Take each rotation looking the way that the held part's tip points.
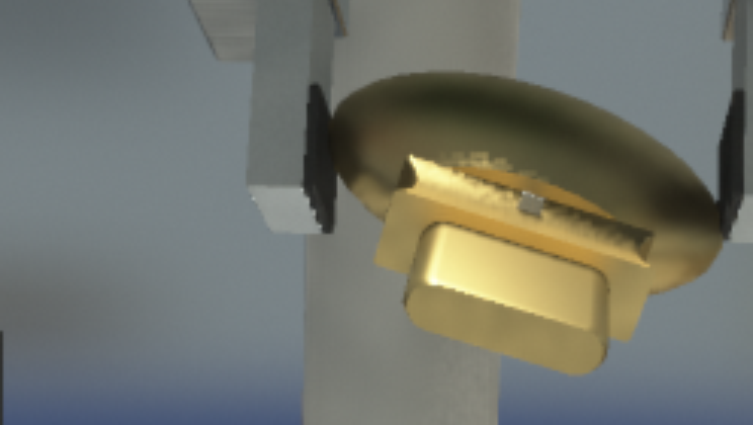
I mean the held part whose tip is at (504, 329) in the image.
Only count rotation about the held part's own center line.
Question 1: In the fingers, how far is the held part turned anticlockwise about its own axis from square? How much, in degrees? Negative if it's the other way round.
17

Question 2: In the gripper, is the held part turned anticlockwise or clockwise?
Anticlockwise
